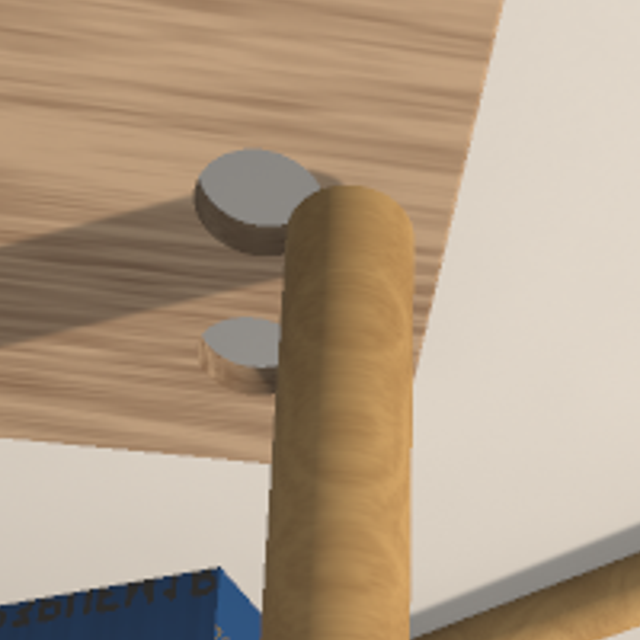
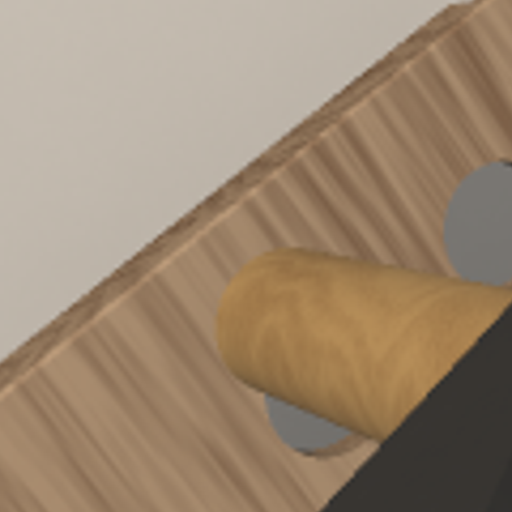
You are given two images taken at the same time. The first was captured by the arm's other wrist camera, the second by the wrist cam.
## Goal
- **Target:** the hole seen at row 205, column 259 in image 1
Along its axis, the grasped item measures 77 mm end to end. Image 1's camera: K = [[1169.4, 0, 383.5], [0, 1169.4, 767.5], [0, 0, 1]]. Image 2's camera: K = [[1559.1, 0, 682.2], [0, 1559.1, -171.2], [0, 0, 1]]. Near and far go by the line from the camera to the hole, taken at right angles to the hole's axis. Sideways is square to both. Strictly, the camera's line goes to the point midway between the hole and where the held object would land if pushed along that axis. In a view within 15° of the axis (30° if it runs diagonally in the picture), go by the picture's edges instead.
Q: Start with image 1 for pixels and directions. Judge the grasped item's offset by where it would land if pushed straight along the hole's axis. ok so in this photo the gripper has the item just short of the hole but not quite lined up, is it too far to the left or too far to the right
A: too far to the right

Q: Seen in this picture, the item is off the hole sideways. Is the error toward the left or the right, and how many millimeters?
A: Toward the right, 7.9 mm
